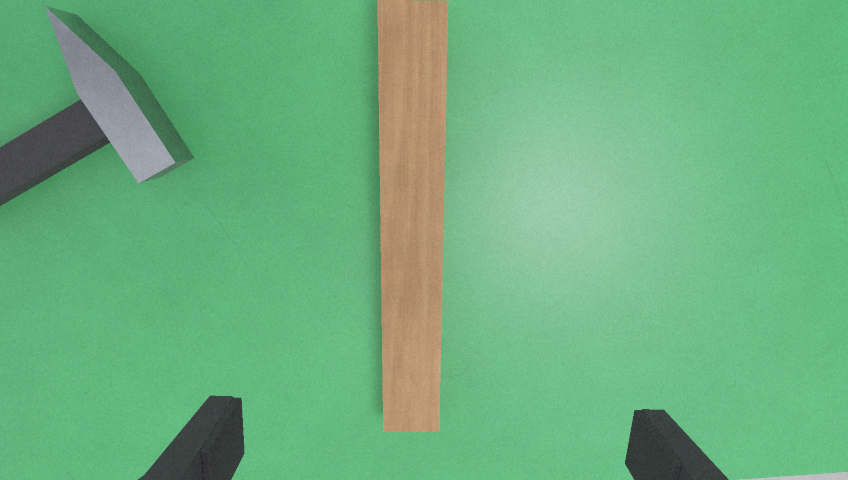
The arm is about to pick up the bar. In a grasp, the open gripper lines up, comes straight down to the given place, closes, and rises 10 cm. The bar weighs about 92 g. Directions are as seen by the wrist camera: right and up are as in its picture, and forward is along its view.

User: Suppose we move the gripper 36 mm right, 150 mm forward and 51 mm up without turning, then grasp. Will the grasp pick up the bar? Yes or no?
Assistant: No

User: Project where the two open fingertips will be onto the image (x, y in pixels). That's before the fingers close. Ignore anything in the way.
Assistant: [401, 240] and [584, 247]

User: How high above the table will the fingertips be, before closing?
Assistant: 13 mm
